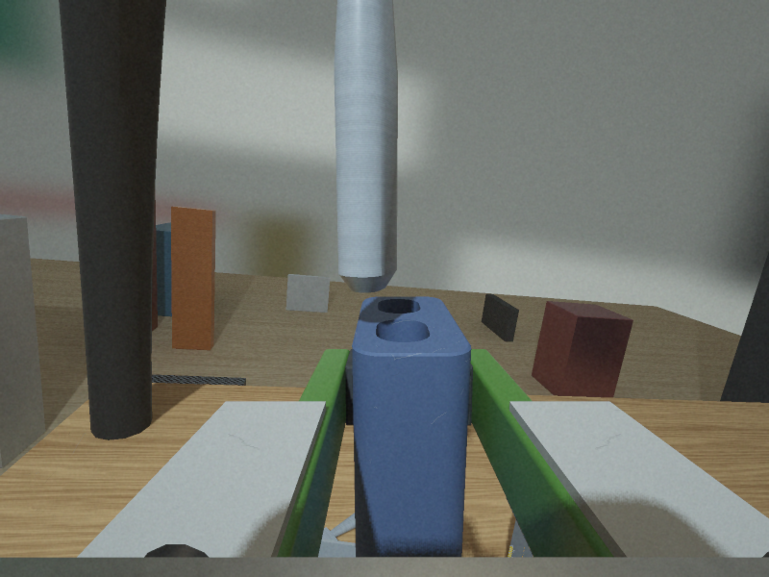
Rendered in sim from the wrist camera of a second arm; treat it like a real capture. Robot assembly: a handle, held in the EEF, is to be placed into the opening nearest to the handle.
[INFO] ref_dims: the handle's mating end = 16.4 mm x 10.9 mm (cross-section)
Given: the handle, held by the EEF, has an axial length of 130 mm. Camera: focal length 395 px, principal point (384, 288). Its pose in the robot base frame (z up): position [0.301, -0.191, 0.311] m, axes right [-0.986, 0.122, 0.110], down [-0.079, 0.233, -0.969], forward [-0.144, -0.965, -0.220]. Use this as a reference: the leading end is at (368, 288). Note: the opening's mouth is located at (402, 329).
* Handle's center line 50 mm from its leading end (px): (366, 50)
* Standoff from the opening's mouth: 9.4 mm
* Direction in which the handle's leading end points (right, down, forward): [0.00, 0.98, 0.19]
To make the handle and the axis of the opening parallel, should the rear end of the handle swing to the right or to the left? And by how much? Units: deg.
0 degrees
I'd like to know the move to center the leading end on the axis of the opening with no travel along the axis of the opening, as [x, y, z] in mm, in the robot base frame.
[-7.4, 2.7, 0.9]
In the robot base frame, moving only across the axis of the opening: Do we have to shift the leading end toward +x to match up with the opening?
No
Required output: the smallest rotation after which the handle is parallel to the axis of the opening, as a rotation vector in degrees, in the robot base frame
[0, 0, 0]
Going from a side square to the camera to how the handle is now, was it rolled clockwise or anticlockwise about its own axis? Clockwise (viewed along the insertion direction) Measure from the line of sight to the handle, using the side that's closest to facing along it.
Clockwise
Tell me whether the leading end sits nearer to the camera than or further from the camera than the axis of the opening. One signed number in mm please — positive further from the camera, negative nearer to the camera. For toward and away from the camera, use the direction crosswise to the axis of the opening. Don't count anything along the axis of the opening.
1.8
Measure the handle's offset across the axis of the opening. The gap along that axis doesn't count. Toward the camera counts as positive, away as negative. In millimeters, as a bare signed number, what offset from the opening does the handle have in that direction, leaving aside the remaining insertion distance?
-1.8
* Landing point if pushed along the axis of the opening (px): (369, 327)
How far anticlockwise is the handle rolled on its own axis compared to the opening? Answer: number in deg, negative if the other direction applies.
-23
